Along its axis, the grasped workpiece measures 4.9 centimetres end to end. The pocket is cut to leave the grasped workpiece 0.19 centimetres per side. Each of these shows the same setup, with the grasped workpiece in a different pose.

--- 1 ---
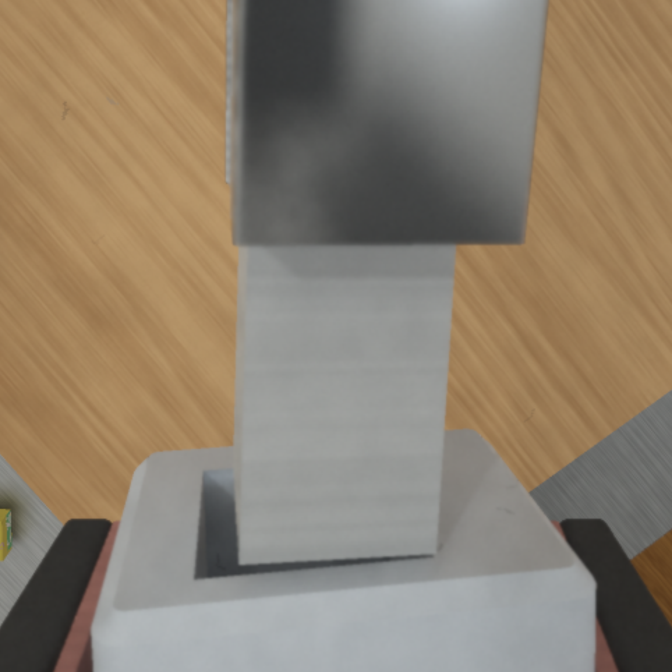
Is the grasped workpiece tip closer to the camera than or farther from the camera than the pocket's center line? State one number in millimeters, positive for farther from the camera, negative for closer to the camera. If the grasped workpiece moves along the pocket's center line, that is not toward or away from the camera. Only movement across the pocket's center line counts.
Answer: -3
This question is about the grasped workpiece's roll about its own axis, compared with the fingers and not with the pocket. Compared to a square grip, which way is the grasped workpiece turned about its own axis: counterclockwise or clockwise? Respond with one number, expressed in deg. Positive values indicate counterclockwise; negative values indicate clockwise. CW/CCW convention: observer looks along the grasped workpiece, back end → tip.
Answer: 0
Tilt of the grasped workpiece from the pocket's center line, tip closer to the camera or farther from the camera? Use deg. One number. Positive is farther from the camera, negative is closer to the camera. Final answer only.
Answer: 3
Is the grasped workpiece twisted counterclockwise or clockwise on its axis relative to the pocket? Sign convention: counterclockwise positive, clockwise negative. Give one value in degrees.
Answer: 2
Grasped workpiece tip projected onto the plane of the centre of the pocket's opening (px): [325, 521]
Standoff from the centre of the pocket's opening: 2 mm

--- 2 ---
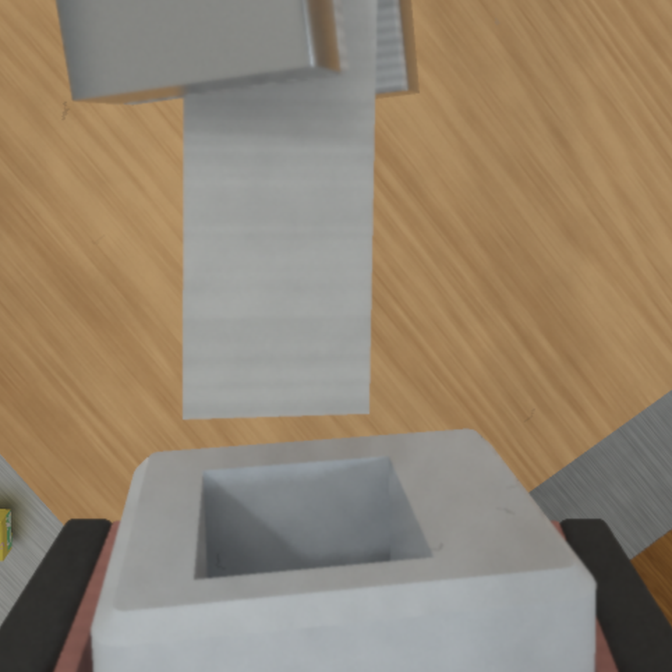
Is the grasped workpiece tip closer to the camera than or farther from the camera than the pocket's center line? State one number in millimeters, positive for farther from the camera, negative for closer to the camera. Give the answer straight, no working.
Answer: 4
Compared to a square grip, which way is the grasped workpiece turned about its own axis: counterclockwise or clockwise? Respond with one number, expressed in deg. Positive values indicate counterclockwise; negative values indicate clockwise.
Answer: 24
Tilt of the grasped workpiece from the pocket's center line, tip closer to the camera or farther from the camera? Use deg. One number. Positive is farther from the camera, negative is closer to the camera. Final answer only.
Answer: -2
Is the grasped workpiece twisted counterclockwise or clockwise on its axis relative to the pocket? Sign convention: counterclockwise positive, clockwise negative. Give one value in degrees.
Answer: 0
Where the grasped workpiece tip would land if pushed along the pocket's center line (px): [276, 492]
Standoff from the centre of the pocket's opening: 11 mm

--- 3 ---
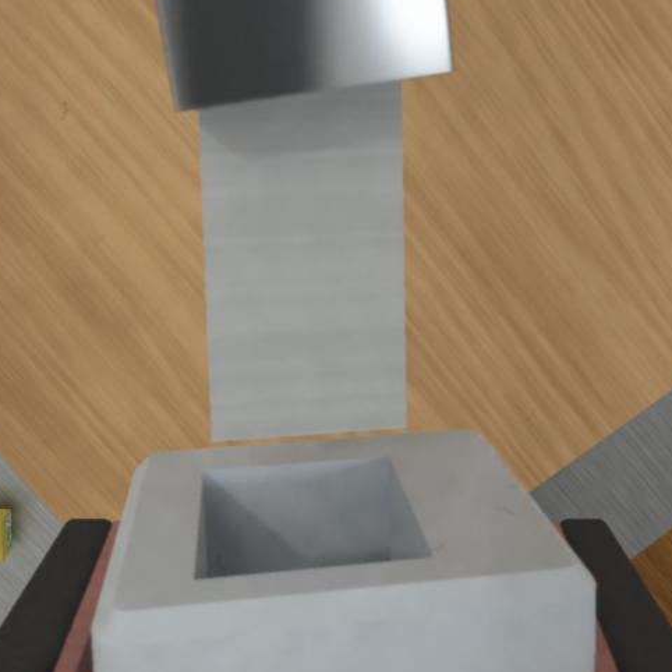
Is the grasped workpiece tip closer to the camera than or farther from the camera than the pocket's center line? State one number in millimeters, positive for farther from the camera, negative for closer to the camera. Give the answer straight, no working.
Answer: 0
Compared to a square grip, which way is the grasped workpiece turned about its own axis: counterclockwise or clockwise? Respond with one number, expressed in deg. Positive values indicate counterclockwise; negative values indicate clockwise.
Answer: 0
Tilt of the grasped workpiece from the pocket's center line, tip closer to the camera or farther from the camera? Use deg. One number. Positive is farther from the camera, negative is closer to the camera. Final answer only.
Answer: 0
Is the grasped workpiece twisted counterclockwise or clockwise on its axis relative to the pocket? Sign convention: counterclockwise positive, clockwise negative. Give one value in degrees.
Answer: 0
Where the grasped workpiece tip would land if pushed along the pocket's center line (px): [305, 509]
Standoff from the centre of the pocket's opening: 11 mm

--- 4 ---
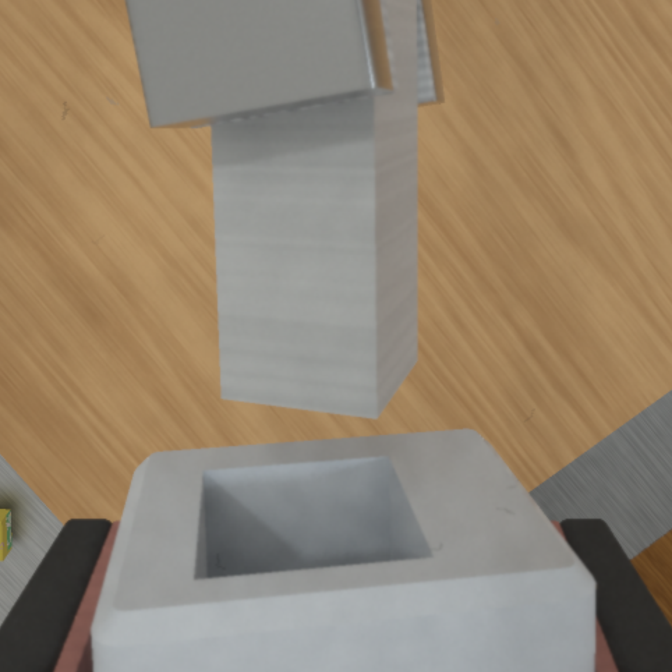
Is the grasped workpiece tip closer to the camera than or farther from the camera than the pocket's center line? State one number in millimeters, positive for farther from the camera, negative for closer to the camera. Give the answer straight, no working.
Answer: 11
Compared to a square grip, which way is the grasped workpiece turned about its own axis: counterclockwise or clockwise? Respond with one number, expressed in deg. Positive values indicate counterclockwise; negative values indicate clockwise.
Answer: -3
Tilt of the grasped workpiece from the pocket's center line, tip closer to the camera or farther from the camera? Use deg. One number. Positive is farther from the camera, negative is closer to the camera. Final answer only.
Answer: 2
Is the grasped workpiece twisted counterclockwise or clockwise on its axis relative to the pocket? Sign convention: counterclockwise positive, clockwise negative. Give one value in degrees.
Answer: -27
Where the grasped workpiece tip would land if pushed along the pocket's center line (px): [327, 459]
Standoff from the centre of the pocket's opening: 10 mm

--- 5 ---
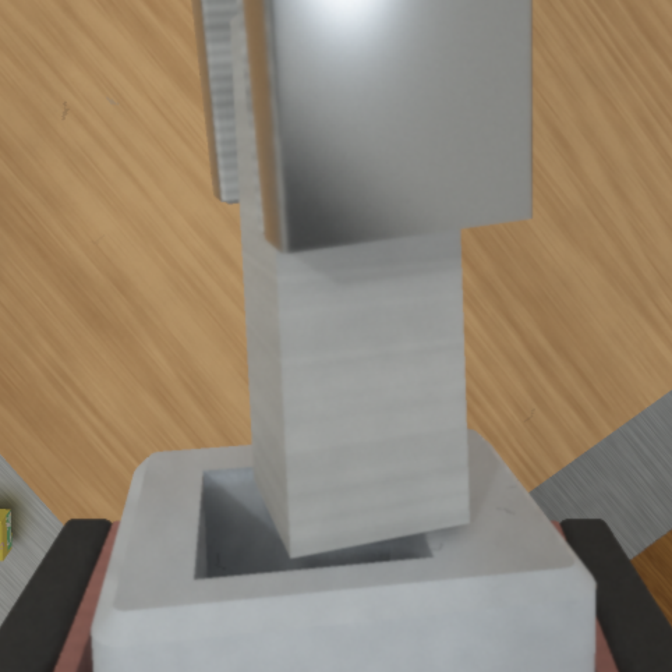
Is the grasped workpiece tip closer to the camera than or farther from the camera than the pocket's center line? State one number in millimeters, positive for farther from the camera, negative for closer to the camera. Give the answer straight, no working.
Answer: 1
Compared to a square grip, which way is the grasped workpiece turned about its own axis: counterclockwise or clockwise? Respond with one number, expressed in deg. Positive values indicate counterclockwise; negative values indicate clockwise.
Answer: 0
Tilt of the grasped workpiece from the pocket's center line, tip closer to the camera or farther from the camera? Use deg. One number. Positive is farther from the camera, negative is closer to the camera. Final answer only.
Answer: -2
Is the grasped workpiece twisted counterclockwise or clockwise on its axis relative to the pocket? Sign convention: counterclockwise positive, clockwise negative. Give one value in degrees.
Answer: 9
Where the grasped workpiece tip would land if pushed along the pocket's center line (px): [354, 504]
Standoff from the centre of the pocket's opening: 1 mm

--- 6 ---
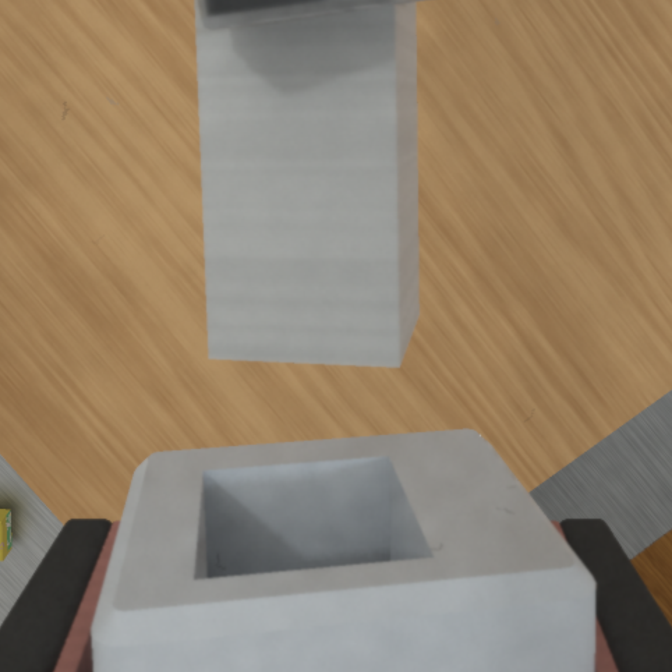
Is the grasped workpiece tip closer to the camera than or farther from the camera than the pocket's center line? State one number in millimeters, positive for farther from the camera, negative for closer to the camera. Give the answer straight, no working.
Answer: 0
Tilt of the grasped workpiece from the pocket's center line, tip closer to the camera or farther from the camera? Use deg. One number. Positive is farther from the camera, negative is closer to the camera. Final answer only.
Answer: 0
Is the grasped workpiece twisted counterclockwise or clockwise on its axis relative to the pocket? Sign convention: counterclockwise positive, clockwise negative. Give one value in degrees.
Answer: -19
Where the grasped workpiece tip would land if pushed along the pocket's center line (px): [327, 507]
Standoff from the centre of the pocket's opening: 18 mm

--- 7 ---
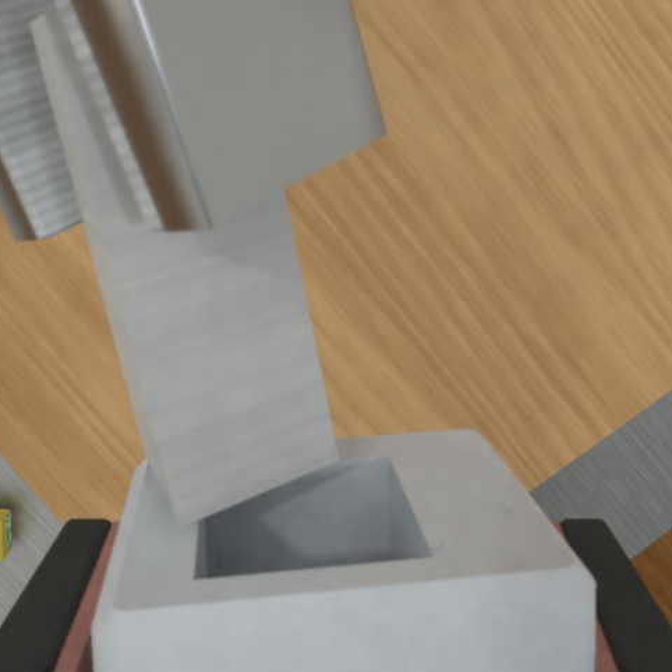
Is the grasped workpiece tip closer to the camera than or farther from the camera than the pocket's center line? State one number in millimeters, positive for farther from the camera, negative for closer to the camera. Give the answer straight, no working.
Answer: 8
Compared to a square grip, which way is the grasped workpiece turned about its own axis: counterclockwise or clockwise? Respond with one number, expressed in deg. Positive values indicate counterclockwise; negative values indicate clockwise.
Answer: -20
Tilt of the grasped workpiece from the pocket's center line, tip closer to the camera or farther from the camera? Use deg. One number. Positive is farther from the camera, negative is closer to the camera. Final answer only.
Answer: 7
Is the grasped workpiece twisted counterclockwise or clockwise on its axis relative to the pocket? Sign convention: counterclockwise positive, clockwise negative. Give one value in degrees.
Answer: 17
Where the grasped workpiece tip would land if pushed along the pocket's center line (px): [236, 475]
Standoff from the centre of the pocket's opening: 2 mm

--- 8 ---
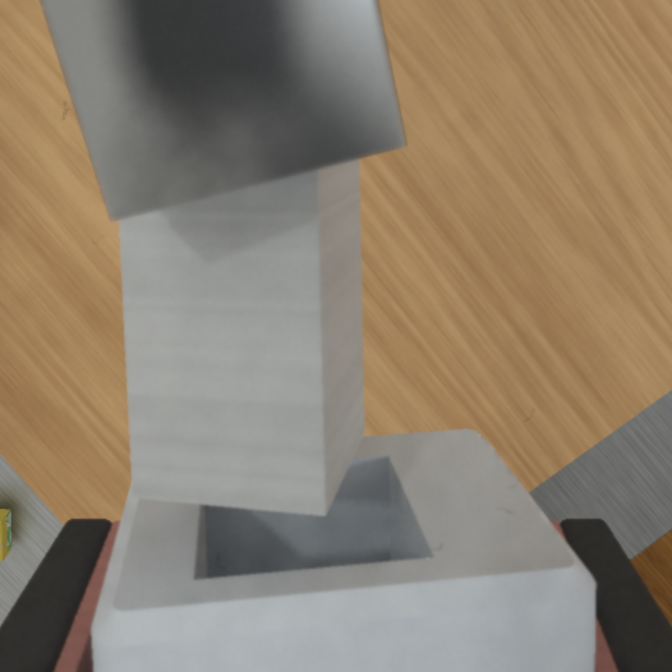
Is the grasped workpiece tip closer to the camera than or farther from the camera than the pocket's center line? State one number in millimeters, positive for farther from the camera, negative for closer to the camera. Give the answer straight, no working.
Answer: -3
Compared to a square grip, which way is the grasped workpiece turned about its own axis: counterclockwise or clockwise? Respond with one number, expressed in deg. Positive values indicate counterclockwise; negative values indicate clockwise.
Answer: -20
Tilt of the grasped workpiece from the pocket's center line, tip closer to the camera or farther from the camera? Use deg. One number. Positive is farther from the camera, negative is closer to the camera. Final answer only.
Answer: 0
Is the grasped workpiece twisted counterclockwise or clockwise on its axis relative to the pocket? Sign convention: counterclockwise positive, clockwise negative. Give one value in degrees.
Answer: -20
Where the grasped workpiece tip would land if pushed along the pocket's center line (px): [260, 528]
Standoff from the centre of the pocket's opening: 7 mm
